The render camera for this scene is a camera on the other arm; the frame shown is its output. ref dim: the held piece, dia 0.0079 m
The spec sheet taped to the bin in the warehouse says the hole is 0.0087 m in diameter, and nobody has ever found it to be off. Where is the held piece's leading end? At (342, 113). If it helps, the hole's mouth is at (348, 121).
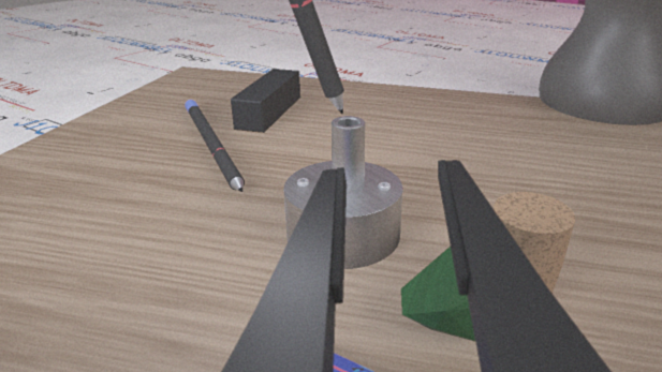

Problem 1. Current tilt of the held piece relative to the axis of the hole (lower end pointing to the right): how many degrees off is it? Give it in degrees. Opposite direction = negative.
17
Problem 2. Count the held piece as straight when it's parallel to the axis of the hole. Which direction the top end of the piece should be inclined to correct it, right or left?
It should be inclined to the right.
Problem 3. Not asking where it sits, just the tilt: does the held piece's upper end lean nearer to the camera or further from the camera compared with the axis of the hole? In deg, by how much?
Nearer, 9°
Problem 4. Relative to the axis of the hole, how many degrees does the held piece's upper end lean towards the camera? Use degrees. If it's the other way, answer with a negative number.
9
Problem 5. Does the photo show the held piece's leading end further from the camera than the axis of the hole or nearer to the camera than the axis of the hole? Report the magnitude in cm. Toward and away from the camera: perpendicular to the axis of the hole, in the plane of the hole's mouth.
Further, 0.20 cm
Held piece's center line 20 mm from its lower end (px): (325, 69)
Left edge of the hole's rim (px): (337, 121)
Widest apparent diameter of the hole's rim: 22 px
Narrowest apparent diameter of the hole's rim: 8 px
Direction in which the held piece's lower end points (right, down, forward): [0.27, 0.78, 0.56]
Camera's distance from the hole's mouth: 20.6 cm
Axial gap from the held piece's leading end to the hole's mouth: 0.27 cm
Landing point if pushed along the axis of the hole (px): (342, 119)
